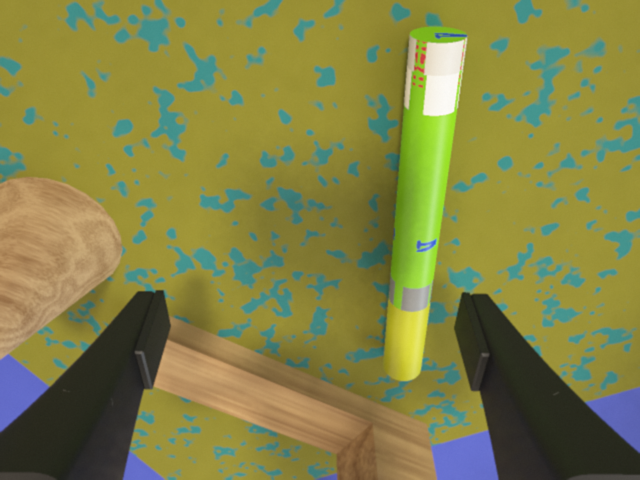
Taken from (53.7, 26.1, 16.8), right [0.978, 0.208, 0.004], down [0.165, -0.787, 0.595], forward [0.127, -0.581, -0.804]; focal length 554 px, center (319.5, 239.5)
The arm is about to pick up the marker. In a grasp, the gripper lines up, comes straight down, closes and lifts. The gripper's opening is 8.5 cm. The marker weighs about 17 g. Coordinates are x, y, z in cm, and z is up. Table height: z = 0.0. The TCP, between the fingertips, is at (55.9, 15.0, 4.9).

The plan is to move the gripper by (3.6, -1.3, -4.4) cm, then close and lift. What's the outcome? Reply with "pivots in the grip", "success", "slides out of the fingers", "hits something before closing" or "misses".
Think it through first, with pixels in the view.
Open fingertips: (286, 266) and (510, 268)
Their height above the table: 0.6 cm
Way in: clear.
The fingers overlap it by 1.0 cm from their tips.
Width at the pads: 1.5 cm
Once gripped, the pads press on it head-on.
Weight: about 17 g
Center of mass: (416, 236), 1.7 cm horizontally from the middle of where it's gripped
The pads can hold that.
Answer: success

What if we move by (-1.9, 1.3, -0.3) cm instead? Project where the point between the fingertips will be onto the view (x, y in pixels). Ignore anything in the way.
(257, 258)

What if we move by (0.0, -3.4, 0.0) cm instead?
(292, 383)
